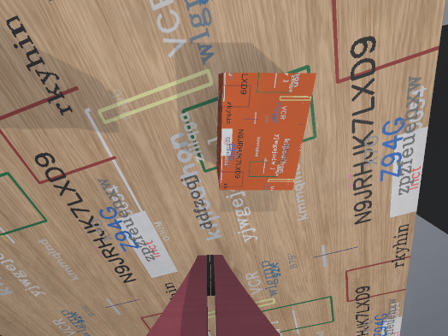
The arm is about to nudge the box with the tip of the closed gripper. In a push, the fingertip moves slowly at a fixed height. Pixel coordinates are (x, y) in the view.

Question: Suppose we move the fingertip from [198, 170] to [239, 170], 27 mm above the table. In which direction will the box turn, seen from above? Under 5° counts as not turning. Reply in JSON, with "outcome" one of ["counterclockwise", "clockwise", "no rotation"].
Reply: {"outcome": "counterclockwise"}
